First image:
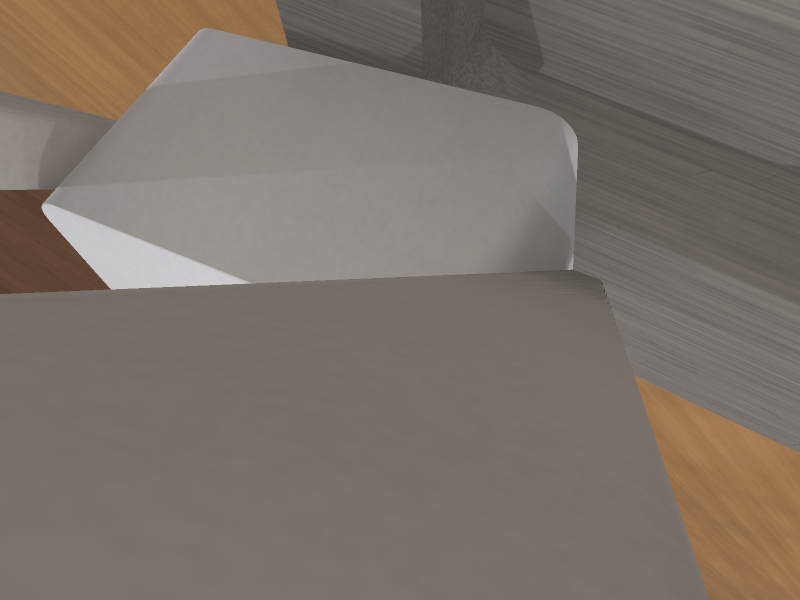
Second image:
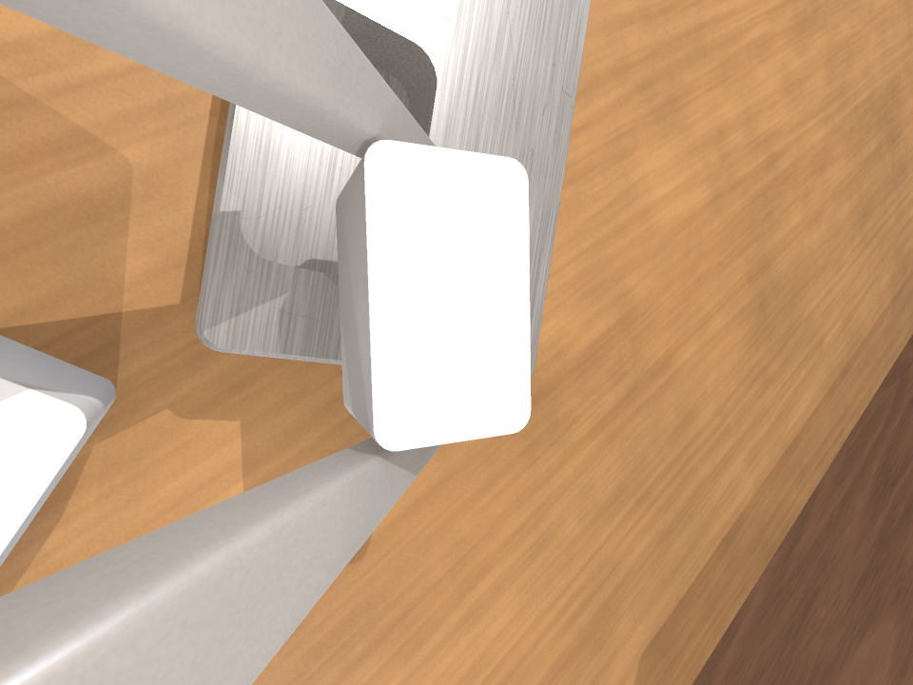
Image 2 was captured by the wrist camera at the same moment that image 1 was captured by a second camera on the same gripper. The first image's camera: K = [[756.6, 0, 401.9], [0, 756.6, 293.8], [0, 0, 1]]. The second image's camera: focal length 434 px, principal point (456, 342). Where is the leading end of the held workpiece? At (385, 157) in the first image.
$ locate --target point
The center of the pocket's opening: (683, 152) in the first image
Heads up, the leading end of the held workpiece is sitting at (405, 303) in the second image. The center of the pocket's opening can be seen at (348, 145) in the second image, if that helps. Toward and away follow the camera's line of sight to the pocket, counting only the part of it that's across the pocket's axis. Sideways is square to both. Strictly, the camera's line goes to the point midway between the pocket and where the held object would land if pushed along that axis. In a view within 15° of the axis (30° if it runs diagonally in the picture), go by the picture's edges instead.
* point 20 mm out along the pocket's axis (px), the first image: (610, 311)
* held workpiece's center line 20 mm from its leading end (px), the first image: (309, 270)
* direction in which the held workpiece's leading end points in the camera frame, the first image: [0.47, -0.78, 0.41]
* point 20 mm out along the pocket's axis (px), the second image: (377, 113)
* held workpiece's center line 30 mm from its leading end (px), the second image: (453, 299)
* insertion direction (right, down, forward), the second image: [-0.50, -0.08, 0.86]
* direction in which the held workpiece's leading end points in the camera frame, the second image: [-0.40, -0.05, 0.91]
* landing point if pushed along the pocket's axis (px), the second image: (398, 303)
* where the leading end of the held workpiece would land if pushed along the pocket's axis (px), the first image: (401, 131)

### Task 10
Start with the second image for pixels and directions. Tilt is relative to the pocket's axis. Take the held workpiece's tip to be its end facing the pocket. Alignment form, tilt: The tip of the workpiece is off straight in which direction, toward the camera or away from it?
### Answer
The tip is off straight by 5° away from the camera.

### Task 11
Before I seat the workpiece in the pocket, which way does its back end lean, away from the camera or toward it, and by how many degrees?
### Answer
Toward the camera, by 5 degrees.

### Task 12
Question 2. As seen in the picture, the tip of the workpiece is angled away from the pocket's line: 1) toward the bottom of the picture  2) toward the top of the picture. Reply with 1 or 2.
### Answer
1

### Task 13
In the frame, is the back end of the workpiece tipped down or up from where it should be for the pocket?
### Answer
up

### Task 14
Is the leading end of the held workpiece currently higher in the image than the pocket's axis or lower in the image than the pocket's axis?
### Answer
lower

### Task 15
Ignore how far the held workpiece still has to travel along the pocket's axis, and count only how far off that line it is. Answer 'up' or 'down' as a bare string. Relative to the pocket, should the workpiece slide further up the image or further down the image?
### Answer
up

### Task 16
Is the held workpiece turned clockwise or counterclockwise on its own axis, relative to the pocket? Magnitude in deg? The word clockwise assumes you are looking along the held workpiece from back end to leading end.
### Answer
counterclockwise, 11°

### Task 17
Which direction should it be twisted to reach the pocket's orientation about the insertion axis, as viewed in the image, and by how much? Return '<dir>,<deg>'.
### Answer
clockwise,11

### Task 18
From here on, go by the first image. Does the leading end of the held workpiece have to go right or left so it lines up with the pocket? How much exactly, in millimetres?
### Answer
right, 31 mm

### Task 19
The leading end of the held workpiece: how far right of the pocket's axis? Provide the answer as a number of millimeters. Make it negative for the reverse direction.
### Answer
-31
